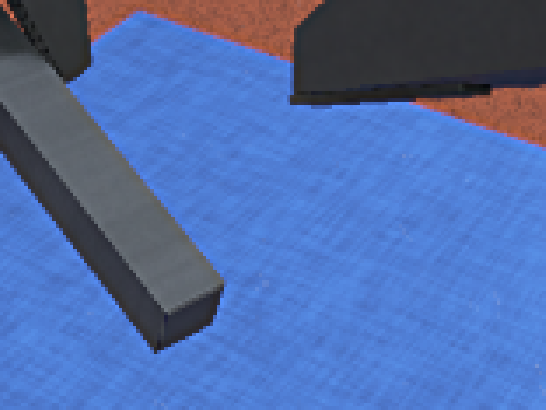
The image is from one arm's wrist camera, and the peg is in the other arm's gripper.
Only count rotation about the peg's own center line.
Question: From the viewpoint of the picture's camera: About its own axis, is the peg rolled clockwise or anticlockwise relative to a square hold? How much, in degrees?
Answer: Clockwise, 15°
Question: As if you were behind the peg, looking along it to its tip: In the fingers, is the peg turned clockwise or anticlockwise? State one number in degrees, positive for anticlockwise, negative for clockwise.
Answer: +15
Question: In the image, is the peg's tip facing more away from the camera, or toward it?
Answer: Toward
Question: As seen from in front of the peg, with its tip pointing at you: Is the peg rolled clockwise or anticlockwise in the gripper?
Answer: Clockwise
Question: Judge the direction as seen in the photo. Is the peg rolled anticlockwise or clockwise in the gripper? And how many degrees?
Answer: Clockwise, 15°
